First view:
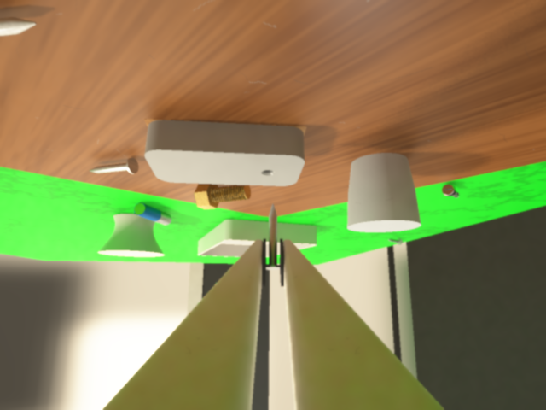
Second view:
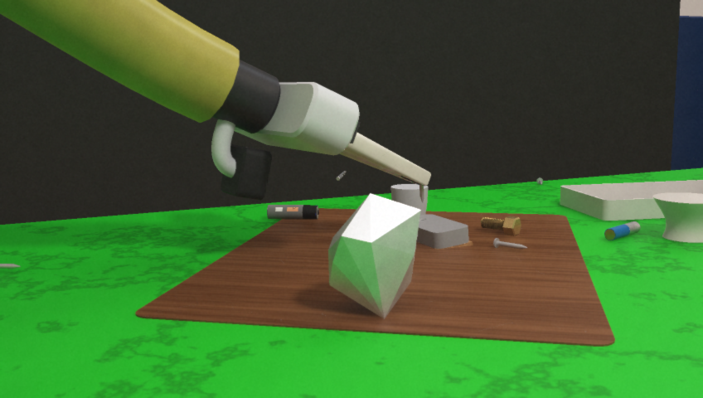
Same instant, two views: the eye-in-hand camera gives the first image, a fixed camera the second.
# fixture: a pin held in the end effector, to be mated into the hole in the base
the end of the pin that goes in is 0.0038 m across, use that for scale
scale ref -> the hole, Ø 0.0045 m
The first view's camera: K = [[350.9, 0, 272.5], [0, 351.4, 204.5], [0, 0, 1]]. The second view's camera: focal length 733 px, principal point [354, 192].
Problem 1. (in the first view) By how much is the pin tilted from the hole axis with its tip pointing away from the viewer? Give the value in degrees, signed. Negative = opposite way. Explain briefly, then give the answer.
Tip at [272, 203]
20 mm back along its center line: [272, 248]
If it were straight, that would be at [272, 248]
The difference has a component of 0.0 px toward the viewer
At about 0.46 px/mm, that's 0.0 / 0.46 = 0.0 mm
Its rear end leans asin(0.0 / 20) = 0° that way
Answer: 0
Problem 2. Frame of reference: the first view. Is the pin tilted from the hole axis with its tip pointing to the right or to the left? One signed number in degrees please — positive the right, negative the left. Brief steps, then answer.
Tip at [272, 203]
20 mm back along its center line: [272, 248]
If it were straight, that would be at [272, 248]
The difference has a component of 0.0 px to the left
At about 2.34 px/mm, that's 0.0 / 2.34 = 0.0 mm
Its rear end leans asin(0.0 / 20) = 0° that way
Answer: 0
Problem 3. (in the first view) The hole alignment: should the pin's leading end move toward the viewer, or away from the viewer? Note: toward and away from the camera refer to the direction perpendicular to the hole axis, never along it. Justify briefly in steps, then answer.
The first view: tip at [272, 203], hole at [268, 172]
The second view: tip at [422, 202], hole at [423, 219]
Let g be the gap along the axis, d the offset away from the first view's camera, and s the offset to the right in the first view
s ≈ 2.2 mm
In the first view it looks 13.8 mm out along the axis: 0.92 g + 0.4 d = 13.8
In the second view it looks 0.8 mm across the axis (right is positive): 0.82 d - 0.57 s = 0.8
Solving: g = 13.9 mm, d = 2.5 mm
Answer: Toward
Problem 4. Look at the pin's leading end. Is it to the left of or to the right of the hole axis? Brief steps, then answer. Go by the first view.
Tip at [272, 203], hole at [268, 172]
Gap along the axis ≈ 14.0 mm
Pushed straight in, it lands at [272, 174]
Its miss has a component of 4.9 px to the right
Scale that way ≈ 2.2 px/mm
Offset = 4.9 / 2.2 = 2.2 mm
Answer: Right
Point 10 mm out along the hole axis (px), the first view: [268, 193]
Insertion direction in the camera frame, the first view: [0.00, -0.95, 0.31]
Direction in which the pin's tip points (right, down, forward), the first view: [0.00, -0.95, 0.31]
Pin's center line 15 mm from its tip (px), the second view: [421, 186]
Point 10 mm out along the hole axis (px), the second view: [422, 208]
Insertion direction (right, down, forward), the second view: [0.09, 0.98, 0.19]
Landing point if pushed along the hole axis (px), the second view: [423, 218]
